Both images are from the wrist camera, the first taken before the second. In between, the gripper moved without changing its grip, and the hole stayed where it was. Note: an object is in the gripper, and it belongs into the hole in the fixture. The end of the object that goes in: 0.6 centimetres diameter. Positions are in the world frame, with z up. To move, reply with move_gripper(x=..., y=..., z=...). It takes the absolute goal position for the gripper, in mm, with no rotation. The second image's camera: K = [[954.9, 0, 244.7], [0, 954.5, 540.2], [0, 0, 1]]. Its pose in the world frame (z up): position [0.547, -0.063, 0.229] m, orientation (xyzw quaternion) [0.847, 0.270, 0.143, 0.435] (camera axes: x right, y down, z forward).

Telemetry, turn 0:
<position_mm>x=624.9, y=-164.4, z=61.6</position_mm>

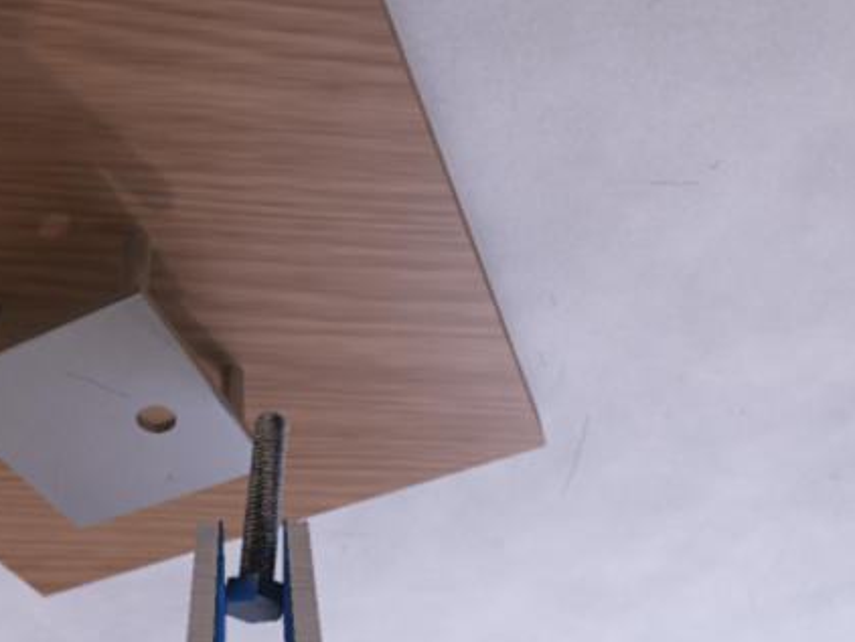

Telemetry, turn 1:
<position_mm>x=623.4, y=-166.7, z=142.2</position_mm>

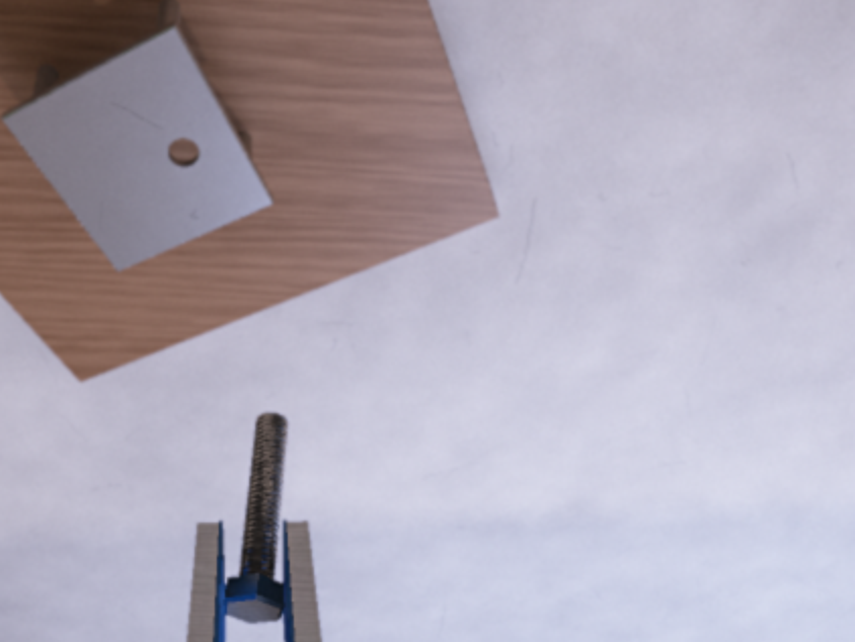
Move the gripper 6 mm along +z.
move_gripper(x=623.4, y=-166.7, z=148.2)
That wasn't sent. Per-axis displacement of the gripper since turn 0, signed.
x=-1.5, y=-2.3, z=80.6
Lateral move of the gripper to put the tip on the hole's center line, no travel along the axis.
move_gripper(x=609.2, y=-177.8, z=142.2)
